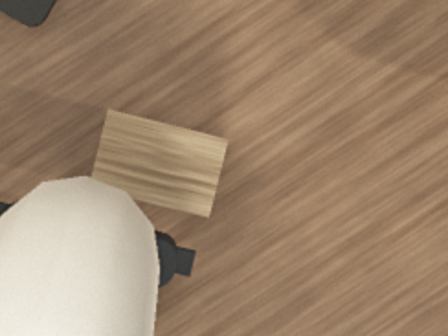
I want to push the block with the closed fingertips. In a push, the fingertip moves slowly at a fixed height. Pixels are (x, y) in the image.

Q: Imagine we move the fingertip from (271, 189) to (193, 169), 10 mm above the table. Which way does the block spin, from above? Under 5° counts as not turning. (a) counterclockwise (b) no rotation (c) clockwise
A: b
